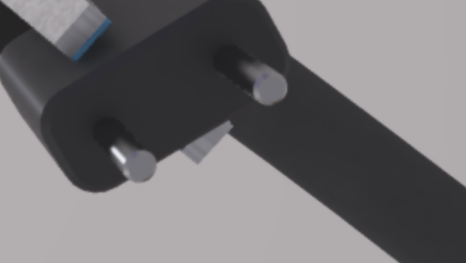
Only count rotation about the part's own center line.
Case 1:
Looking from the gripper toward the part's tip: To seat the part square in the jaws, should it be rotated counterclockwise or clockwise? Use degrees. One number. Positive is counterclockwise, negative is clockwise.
-18
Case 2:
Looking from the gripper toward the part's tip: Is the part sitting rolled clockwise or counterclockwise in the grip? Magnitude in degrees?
Counterclockwise, 18°
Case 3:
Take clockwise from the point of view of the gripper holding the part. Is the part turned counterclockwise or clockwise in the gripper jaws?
Counterclockwise
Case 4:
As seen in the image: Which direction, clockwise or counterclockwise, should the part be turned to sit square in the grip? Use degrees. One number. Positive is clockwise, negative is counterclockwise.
-18
